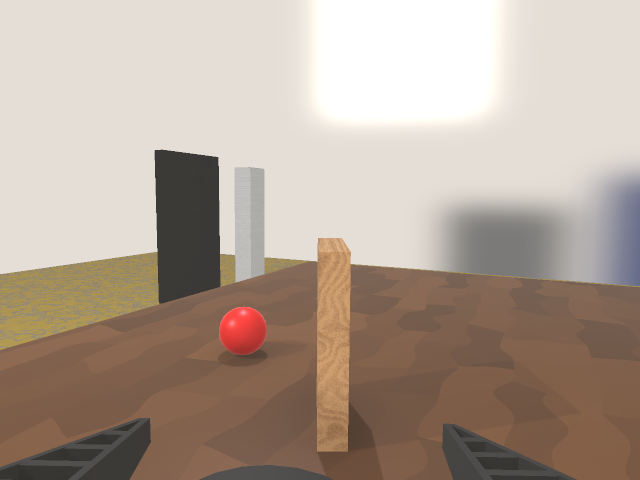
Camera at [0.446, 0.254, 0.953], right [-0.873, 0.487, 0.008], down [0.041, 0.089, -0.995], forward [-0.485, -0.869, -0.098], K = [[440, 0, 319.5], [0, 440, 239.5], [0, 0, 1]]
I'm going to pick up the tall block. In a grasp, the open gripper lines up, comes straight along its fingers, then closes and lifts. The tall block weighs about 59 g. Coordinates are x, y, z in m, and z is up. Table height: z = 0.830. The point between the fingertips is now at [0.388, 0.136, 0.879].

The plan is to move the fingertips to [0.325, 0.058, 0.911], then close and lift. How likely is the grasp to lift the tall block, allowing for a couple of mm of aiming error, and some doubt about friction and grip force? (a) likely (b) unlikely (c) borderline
a

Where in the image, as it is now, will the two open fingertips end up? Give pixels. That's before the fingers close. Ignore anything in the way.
[252, 275] and [425, 277]

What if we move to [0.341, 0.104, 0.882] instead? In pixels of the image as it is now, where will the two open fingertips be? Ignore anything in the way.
[254, 360] and [469, 364]

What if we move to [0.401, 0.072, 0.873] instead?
[96, 381] and [309, 384]

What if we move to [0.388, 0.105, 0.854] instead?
[139, 453] and [380, 458]
